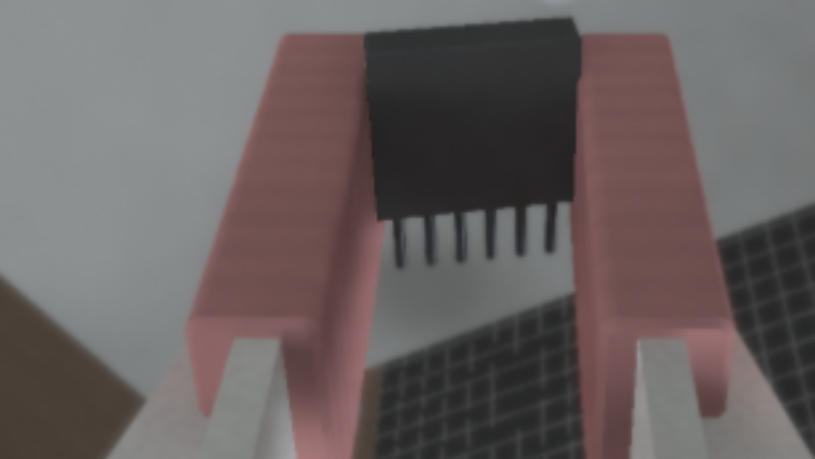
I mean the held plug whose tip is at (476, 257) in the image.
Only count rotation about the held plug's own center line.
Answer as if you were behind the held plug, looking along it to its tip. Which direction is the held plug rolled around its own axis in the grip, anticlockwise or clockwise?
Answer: Anticlockwise

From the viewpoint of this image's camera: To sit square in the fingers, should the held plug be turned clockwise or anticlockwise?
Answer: Clockwise

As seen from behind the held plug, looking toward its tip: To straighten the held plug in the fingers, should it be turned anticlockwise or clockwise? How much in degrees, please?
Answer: Clockwise, 9°

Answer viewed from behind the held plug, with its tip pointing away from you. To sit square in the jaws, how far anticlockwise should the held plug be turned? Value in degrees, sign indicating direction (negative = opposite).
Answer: -9
